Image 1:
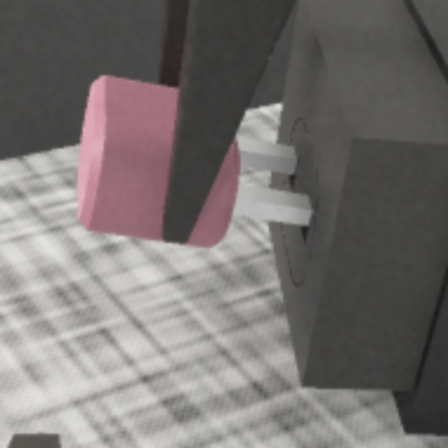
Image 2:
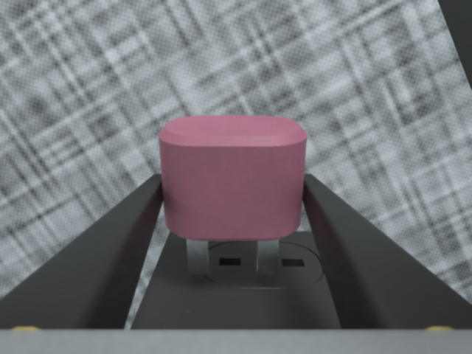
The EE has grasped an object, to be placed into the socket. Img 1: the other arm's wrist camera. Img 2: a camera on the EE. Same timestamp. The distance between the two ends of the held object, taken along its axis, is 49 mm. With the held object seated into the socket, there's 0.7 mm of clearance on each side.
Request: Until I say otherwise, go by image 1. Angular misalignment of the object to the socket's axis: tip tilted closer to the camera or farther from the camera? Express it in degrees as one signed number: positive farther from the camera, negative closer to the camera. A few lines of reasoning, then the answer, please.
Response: If it were straight, the object would be seen about 79° from end-on
It's seen about 75° from end-on
Its back end leans 79 - 75 = 4° closer to the camera, so its tip points farther from the camera
=> 4

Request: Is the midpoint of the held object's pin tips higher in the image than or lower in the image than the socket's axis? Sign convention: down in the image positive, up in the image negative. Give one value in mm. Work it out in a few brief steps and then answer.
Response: Tip at (302, 185), socket at (298, 201)
Gap along the axis ≈ 2.0 mm
Pushed straight in, it lands at (311, 185)
Its miss has a component of 16.3 px up in the image
Scale that way ≈ 4.33 px/mm
Offset = 16.3 / 4.33 = 3.8 mm
=> -3.8

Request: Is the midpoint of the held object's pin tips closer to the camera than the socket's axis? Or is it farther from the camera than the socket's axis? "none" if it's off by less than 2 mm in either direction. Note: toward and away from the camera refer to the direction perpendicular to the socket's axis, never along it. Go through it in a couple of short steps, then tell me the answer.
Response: Image 1: tip at (302, 185), socket at (298, 201)
Image 2: tip at (232, 271), socket at (261, 262)
Let g be the gap along the axis, d the offset away from image 1's camera, and s the offset downward in image 1
s ≈ -3.8 mm
In image 1 it looks -0.8 mm out along the axis: 0.98 g + 0.19 d = -0.8
In image 2 it looks -9.1 mm across the axis (right is positive): 0.82 d - 0.58 s = -9.1
Solving: g = 1.9 mm, d = -13.8 mm
=> Closer

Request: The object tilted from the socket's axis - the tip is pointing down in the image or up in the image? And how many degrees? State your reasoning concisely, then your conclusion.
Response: Tip at (302, 185)
30 mm back along its center line: (172, 163)
If it were straight, that would be at (169, 177)
The difference has a component of 13.3 px up in the image
At about 4.57 px/mm, that's 13.3 / 4.57 = 2.9 mm
Its back end leans asin(2.9 / 30) = 6° that way, so its tip points down in the image
=> 6° down
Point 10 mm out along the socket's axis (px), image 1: (256, 198)
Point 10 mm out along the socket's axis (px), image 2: (262, 235)
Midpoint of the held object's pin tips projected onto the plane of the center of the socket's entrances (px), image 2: (232, 277)

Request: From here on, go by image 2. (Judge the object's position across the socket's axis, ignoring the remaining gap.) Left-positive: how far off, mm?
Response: 9.6 mm

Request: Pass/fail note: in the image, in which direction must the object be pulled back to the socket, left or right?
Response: Right

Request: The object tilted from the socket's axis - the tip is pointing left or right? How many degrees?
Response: 0°
